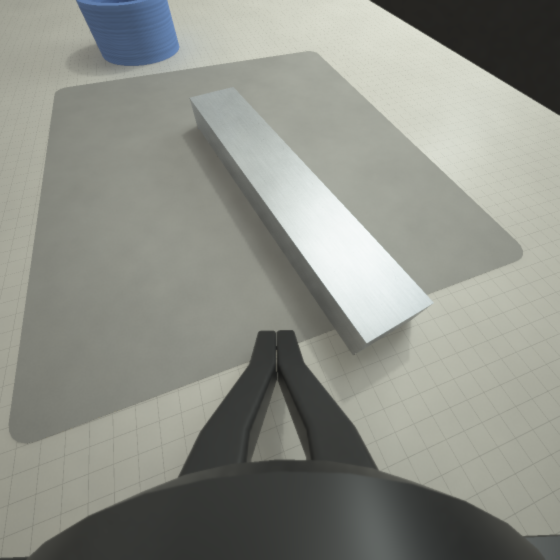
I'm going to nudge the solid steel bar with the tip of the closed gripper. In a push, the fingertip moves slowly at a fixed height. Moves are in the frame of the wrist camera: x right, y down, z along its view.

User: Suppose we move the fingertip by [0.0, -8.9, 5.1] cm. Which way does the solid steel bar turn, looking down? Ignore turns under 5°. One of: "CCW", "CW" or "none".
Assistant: CCW
